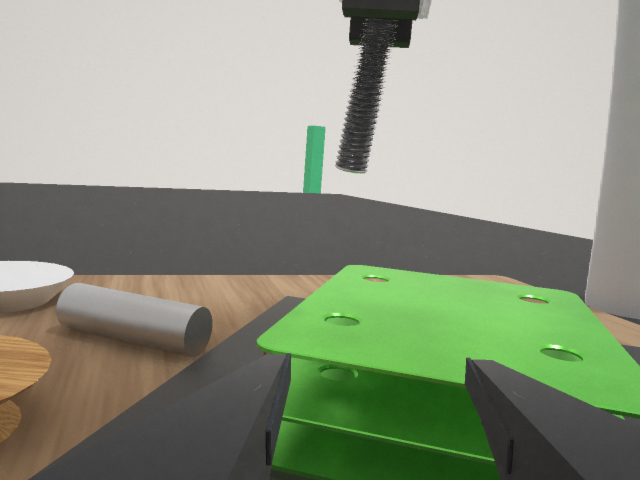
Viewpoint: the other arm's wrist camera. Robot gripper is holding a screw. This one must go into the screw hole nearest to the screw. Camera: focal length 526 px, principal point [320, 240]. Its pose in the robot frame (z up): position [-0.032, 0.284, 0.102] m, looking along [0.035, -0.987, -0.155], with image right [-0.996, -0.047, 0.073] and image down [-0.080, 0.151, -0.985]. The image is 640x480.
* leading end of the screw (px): [350, 169]
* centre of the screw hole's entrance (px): [342, 319]
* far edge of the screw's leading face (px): [351, 166]
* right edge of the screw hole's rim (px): [359, 320]
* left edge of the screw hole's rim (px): [324, 317]
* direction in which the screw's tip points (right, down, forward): [-0.18, 0.92, 0.34]
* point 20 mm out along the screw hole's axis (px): [346, 264]
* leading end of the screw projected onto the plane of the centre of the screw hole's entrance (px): [338, 315]
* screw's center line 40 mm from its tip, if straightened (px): [360, 51]
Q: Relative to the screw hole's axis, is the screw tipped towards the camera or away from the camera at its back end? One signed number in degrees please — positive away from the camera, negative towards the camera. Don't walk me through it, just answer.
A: -11
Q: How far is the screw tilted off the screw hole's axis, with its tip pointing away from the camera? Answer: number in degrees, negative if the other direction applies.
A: 11
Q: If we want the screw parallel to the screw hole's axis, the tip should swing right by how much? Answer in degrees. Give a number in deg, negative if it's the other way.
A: 7
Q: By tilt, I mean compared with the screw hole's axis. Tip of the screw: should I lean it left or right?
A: Right.
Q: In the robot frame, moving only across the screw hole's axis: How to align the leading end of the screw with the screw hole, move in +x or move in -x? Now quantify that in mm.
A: -x, 1.3 mm
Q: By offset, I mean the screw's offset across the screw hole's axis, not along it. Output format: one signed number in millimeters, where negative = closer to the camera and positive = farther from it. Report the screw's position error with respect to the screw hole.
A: 4.4
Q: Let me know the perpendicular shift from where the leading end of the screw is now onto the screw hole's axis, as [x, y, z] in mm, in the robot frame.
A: [-1.3, 4.5, 0.0]
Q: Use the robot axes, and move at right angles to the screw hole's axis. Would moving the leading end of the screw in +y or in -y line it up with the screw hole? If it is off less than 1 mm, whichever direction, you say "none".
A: +y
